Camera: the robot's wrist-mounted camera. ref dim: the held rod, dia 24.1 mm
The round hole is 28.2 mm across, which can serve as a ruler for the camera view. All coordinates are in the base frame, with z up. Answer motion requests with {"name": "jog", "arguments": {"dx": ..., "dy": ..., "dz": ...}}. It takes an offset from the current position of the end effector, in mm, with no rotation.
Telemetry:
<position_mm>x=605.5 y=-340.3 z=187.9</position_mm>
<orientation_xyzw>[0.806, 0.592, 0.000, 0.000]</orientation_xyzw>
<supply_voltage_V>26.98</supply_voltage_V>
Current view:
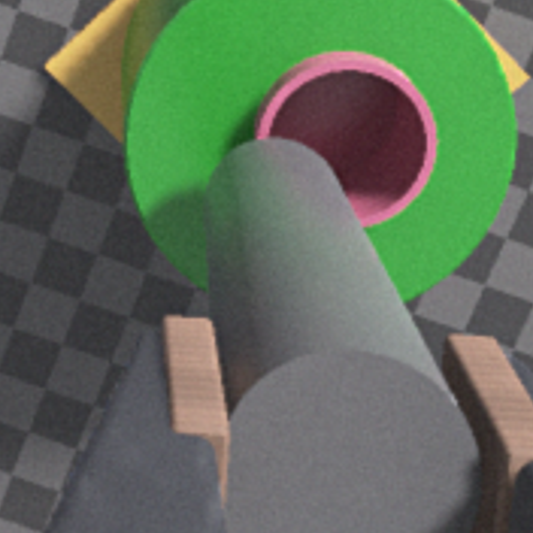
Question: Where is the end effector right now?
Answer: x=605.5 y=-340.3 z=187.9
